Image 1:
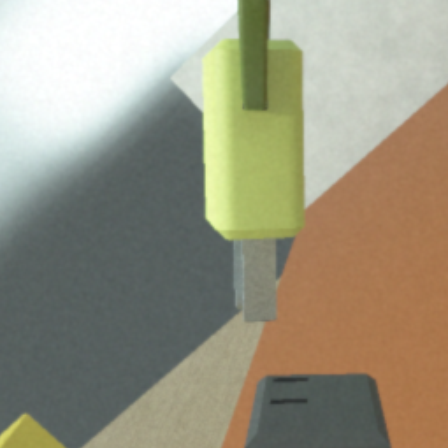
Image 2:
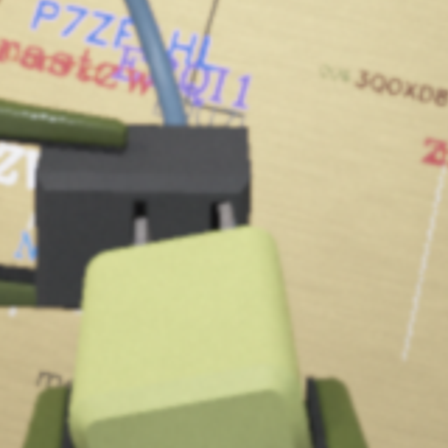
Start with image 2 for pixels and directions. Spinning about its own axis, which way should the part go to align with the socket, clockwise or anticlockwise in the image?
It should go clockwise.

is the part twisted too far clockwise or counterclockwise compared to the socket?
counterclockwise

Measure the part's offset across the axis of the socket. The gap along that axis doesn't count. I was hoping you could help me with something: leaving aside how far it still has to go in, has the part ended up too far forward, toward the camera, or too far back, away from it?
forward

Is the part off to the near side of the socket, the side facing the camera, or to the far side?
near

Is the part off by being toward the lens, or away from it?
Toward the lens, 6.7 mm.

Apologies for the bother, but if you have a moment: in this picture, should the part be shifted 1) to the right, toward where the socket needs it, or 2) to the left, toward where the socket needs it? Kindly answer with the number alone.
2

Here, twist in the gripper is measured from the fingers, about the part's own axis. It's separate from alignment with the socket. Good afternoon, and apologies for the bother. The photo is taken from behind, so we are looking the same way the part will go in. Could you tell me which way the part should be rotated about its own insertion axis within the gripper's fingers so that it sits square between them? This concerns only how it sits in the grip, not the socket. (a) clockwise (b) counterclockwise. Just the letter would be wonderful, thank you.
a
